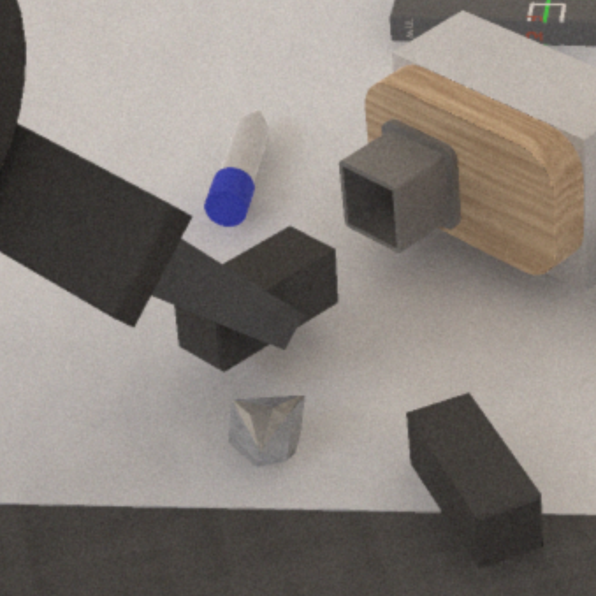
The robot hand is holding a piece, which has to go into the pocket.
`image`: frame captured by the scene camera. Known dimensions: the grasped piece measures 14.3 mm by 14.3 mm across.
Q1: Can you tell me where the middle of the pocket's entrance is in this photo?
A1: (370, 207)

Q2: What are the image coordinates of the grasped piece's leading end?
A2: (316, 263)

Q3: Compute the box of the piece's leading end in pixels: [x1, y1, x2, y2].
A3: [293, 227, 338, 298]

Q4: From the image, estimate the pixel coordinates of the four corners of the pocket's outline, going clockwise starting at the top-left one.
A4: (342, 165), (392, 190), (397, 248), (348, 223)

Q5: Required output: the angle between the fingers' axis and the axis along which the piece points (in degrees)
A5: 46 degrees

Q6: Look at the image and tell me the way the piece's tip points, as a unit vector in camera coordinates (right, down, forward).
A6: [0.66, -0.49, 0.56]

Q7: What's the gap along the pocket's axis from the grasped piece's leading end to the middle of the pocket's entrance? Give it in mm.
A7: 18 mm

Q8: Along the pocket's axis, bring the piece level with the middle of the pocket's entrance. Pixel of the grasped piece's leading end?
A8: (371, 227)

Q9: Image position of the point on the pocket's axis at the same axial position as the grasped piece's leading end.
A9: (314, 243)

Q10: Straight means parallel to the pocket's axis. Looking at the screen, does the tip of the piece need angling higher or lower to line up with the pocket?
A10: Higher

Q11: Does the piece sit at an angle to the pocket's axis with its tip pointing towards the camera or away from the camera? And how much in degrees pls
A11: away, 3 degrees

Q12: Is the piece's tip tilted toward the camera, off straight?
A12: No.

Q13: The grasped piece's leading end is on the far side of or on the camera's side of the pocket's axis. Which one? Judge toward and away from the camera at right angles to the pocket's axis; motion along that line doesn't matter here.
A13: far side
